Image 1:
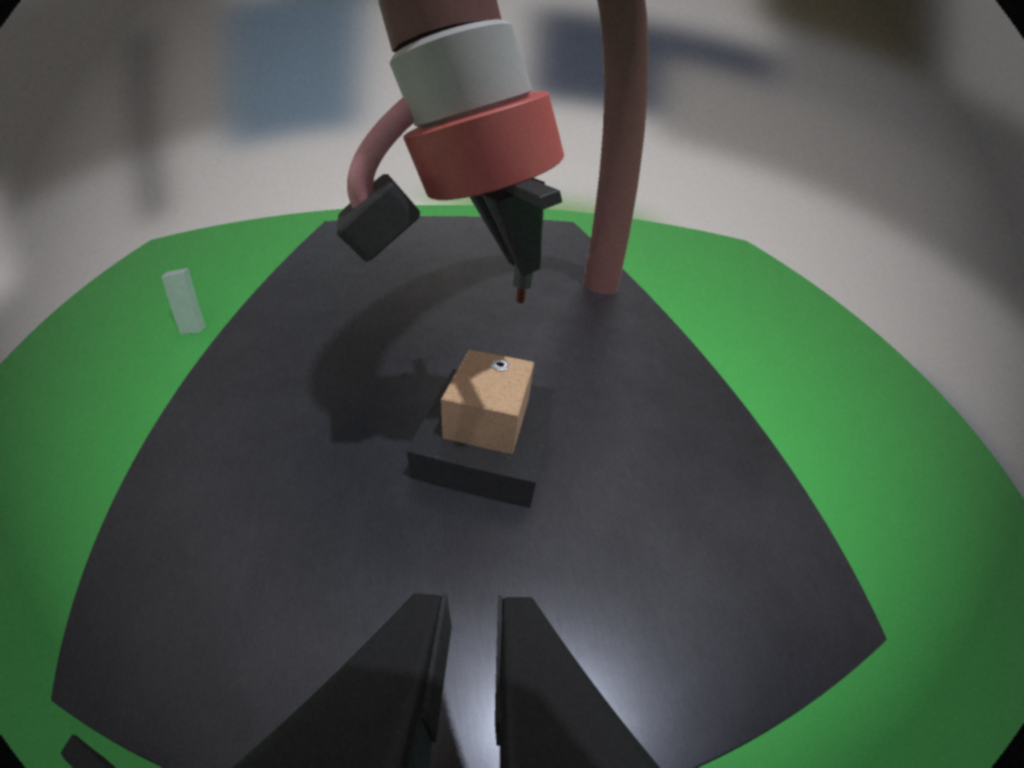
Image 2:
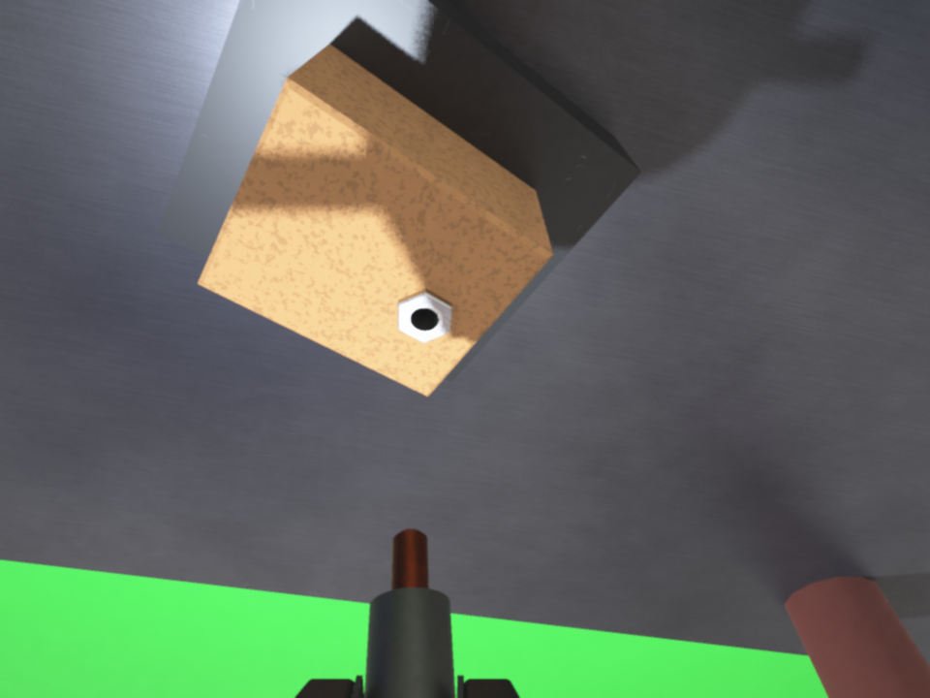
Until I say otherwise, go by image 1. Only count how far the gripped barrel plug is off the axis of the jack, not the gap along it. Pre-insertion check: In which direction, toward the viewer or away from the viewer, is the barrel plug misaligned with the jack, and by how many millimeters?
Away from the viewer, 4.1 mm
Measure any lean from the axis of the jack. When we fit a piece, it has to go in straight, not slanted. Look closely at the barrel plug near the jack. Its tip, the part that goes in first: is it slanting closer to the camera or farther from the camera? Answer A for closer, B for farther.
A
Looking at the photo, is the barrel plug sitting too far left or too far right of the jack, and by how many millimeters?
Too far right, 8.7 mm
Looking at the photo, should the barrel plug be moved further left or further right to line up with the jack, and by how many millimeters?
Further left, 8.7 mm
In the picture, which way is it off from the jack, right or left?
right
